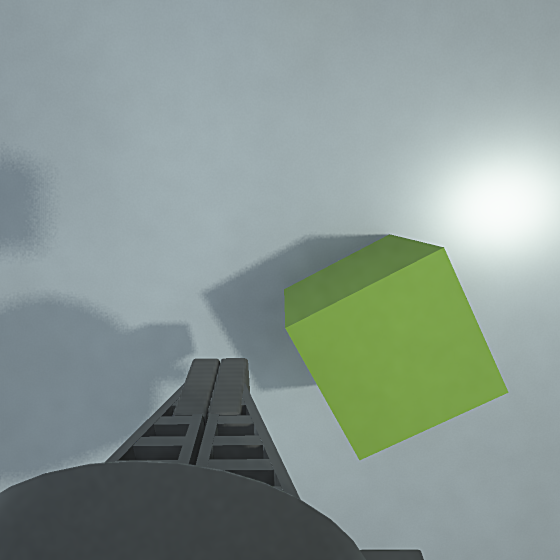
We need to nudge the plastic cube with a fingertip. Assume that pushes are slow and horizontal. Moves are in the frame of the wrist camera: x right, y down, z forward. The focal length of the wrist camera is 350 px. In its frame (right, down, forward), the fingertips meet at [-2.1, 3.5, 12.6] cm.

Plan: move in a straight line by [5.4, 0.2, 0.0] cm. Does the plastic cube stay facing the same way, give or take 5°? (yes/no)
no
